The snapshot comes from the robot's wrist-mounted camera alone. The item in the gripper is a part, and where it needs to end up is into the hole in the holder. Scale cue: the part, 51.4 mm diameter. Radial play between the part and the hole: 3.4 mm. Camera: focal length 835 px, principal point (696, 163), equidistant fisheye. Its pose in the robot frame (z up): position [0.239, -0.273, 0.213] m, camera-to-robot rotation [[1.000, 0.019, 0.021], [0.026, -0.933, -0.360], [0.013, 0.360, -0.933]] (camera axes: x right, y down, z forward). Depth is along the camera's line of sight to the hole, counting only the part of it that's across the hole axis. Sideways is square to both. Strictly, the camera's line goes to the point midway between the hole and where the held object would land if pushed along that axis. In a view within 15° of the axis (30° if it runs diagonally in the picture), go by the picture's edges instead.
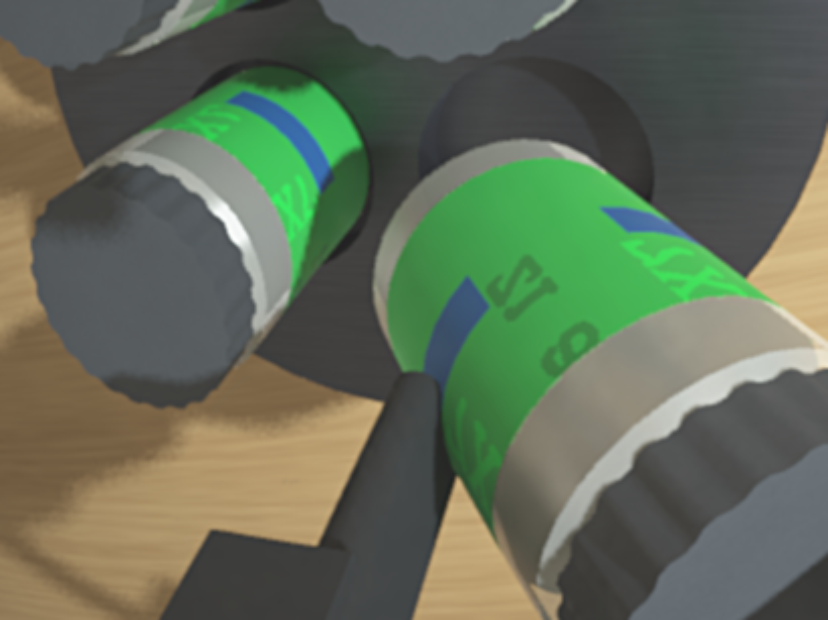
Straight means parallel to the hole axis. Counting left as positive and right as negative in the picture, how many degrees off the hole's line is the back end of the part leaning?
-30°
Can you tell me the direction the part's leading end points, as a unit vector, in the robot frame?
[-0.54, 0.04, -0.84]
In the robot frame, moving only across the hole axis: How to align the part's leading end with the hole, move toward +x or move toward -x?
-x
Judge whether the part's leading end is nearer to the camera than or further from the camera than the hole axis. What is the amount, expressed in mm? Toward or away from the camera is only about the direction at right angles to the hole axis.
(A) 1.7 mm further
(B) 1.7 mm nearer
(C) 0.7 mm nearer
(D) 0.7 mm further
B
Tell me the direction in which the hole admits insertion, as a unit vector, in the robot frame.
[0.00, 0.00, -1.00]
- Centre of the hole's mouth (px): (533, 174)
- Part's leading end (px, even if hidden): (504, 266)
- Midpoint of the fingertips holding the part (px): (677, 441)
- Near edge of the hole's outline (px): (580, 68)
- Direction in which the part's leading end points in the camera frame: [-0.55, -0.35, 0.76]
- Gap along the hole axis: 47.8 mm
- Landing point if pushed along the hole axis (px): (543, 171)
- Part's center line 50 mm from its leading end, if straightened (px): (437, 437)
